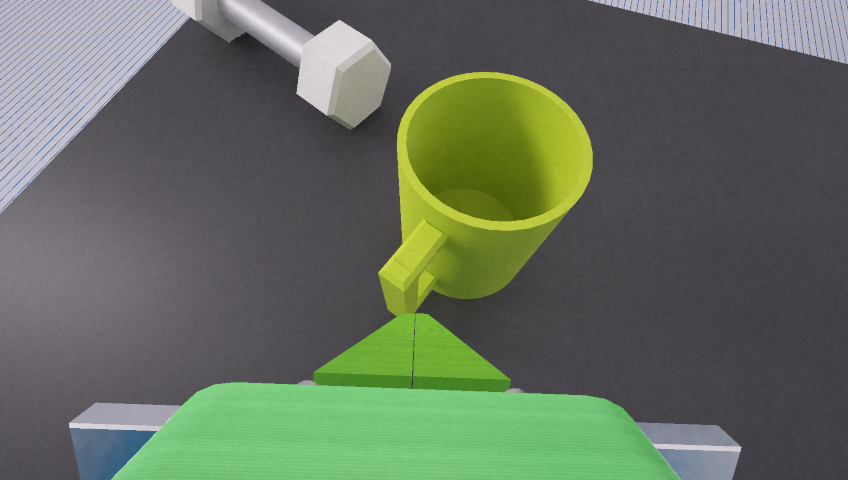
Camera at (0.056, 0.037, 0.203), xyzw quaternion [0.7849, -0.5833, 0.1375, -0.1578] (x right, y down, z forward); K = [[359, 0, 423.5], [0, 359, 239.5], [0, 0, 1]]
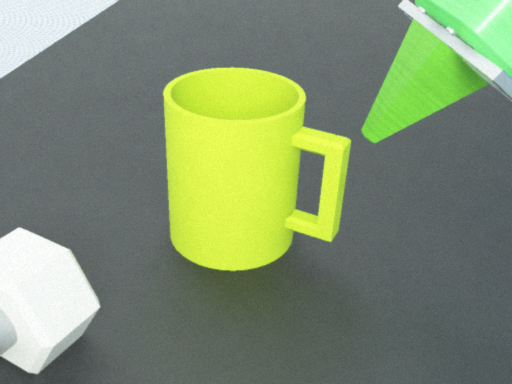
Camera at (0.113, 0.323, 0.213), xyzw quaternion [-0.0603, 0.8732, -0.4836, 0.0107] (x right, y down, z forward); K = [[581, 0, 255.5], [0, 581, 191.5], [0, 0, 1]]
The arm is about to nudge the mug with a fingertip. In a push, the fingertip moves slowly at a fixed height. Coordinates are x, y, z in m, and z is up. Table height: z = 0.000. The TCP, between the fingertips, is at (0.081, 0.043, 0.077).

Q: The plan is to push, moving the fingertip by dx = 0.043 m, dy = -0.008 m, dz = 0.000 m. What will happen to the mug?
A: It slides along with almost no turn.
